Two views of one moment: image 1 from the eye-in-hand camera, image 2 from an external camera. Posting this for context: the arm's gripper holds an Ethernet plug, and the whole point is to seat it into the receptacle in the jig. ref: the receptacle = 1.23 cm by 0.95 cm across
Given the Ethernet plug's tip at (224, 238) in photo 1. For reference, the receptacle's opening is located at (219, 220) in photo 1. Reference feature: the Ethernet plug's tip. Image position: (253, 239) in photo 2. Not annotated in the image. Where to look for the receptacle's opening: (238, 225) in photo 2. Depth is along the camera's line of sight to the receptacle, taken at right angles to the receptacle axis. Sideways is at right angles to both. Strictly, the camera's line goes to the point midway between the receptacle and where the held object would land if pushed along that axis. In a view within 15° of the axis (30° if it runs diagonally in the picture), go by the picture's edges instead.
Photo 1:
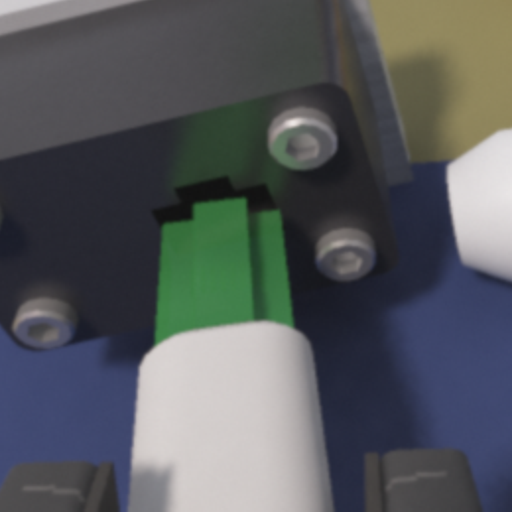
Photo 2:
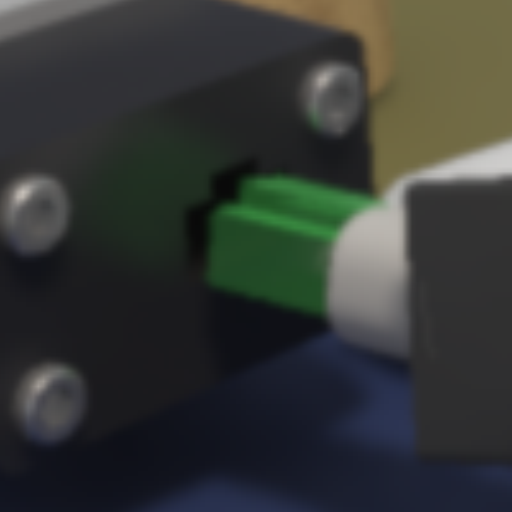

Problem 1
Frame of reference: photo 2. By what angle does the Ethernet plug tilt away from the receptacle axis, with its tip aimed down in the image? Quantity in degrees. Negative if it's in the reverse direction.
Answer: 3
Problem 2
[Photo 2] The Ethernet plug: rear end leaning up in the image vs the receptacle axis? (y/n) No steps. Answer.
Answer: Yes
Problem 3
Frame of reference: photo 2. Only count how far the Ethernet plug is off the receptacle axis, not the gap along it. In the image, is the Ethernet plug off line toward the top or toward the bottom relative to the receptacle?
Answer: Toward the bottom
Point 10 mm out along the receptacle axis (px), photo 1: (212, 301)
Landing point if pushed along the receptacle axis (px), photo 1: (225, 226)
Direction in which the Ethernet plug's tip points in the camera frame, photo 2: [-0.81, -0.10, 0.57]
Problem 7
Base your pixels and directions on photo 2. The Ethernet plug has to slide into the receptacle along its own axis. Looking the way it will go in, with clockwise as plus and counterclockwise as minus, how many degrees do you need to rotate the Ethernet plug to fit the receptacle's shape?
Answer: -14°
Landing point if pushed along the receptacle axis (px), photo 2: (241, 235)
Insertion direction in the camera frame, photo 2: [-0.76, -0.12, 0.64]
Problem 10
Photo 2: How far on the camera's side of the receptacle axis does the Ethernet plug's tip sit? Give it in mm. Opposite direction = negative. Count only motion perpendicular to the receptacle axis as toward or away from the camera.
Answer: -0.8
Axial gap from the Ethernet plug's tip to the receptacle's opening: 1.6 mm
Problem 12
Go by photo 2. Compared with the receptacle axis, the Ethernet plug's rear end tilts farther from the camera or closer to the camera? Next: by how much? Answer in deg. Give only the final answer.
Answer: 4 degrees farther
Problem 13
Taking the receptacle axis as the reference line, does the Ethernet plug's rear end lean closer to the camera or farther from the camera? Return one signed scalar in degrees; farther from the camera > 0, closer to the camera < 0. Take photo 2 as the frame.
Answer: 4
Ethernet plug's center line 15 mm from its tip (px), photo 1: (228, 367)
